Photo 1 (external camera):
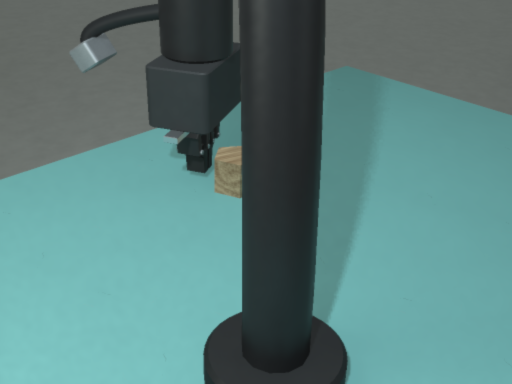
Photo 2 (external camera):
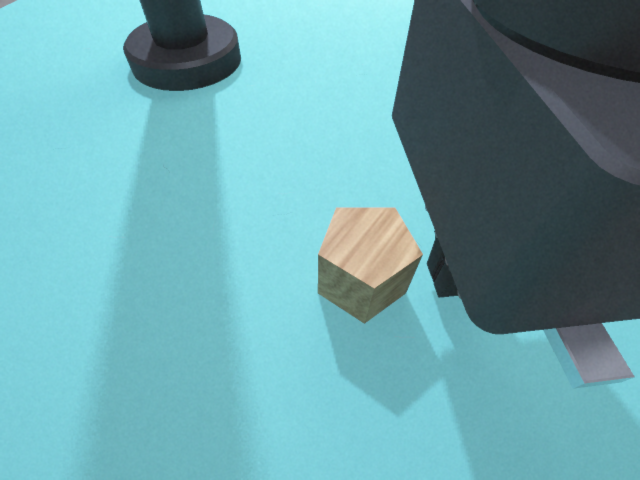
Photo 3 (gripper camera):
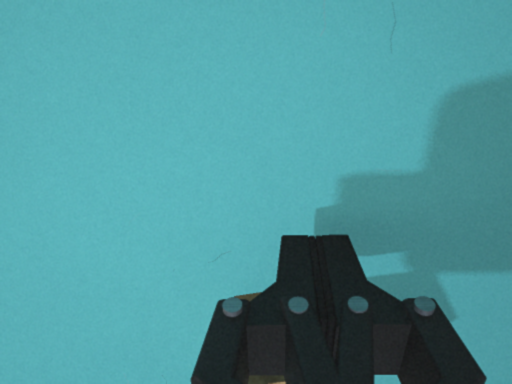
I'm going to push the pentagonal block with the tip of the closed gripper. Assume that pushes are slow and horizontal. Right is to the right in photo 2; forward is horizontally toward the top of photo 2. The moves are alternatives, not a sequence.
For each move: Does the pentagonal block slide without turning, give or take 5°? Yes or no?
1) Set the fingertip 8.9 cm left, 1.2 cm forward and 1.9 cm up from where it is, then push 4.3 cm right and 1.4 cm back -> No
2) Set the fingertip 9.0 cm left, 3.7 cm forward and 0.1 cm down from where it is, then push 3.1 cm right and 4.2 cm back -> No
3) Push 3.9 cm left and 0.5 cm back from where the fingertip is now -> No
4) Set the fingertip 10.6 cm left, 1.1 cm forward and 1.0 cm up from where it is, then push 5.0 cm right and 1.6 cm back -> No
